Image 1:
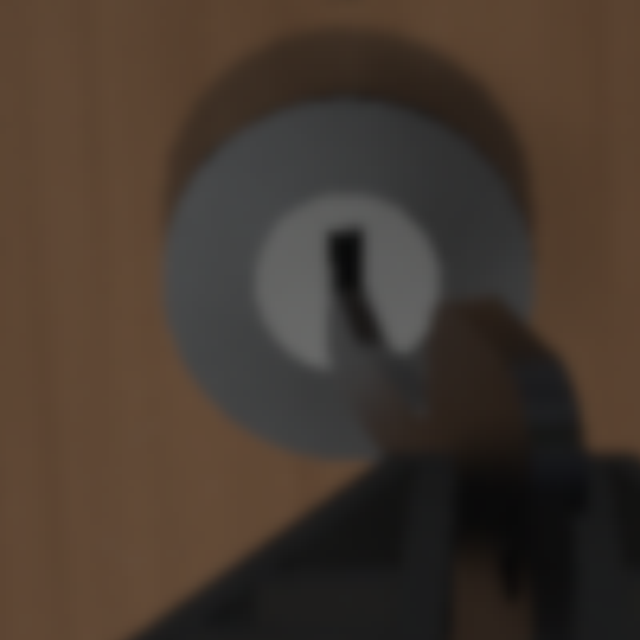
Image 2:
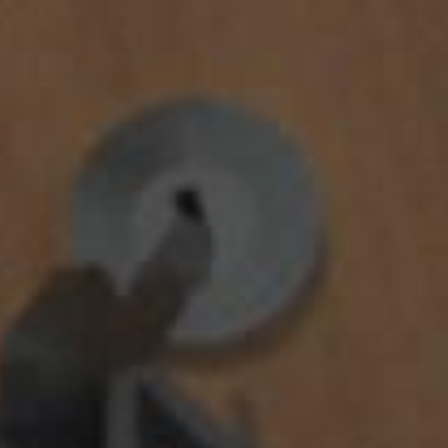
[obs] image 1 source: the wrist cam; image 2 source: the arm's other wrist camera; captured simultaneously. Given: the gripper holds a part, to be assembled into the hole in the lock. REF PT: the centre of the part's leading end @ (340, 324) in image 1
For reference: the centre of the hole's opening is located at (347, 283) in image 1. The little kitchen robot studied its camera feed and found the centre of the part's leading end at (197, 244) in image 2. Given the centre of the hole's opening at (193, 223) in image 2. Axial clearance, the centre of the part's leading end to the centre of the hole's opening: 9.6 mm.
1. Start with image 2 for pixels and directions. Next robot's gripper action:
Swing the part's tail end 15 degrees right, pivoting on its leading end. Shift the part 0.7 mm farther from the camera. Then slide it straight in.
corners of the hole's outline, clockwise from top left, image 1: (326, 229), (363, 227), (368, 337), (331, 338)
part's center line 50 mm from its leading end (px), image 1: (524, 555)
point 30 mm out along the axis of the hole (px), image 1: (323, 393)
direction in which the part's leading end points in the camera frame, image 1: [-0.27, -0.32, 0.91]
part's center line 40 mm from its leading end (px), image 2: (101, 407)
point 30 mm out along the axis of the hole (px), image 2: (211, 319)
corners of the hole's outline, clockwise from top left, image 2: (171, 191), (195, 184), (216, 255), (191, 262)
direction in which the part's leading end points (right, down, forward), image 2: [0.31, -0.32, 0.90]
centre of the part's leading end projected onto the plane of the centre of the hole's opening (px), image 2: (192, 218)
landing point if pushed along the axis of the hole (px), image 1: (347, 292)
